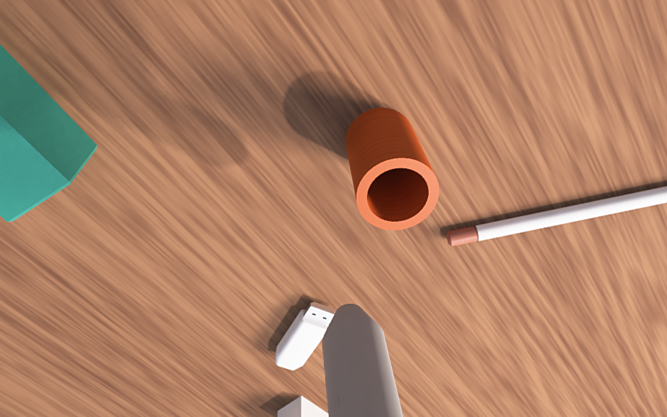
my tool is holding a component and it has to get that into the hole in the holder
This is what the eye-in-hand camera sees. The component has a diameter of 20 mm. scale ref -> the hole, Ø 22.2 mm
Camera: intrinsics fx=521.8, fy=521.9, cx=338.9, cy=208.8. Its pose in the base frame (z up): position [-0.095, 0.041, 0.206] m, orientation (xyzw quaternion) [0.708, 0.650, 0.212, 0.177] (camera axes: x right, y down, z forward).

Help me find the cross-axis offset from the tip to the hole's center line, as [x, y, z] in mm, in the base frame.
[-27.5, 21.4, 0.0]
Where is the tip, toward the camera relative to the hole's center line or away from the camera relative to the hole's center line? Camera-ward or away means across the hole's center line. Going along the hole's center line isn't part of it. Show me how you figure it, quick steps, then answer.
Tip at [349, 314], hole at [397, 195]
Gap along the axis ≈ 28.6 mm
Pushed straight in, it lands at [342, 262]
Its miss has a component of 54.0 px away from the camera
Scale that way ≈ 2.22 px/mm
Offset = 54.0 / 2.22 = 24.3 mm
So: away
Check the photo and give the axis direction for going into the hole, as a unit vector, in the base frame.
[0.00, 0.00, -1.00]
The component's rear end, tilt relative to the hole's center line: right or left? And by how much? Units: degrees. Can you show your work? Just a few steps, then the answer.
Tip at [349, 314]
30 mm back along its center line: [360, 386]
If it were straight, that would be at [358, 387]
The difference has a component of 2.6 px right
At about 3.46 px/mm, that's 2.6 / 3.46 = 0.8 mm
Its rear end leans asin(0.8 / 30) = 2° that way, so its tip points left
So: 2° right
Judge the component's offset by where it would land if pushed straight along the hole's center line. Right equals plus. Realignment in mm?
25.0 mm
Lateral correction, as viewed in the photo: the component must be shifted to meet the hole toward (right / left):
Right
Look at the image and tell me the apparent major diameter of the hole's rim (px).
63
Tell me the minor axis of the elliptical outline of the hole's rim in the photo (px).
52
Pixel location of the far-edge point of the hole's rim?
[402, 220]
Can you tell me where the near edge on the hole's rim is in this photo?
[393, 168]
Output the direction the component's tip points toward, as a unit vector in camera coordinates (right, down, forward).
[-0.10, -0.52, 0.85]
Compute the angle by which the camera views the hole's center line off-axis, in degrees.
32
